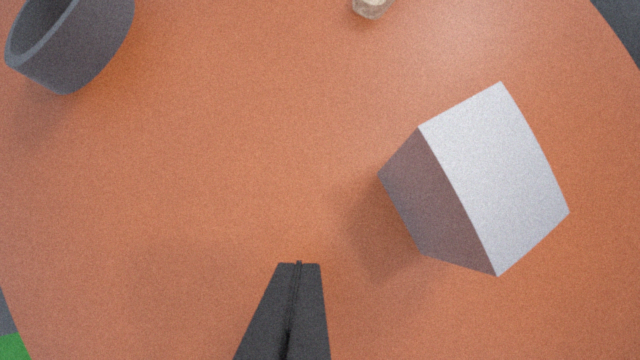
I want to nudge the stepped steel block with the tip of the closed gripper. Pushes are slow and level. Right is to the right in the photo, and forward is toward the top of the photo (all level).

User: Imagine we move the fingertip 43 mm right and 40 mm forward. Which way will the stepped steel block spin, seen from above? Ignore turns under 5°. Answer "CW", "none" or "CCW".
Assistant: CW
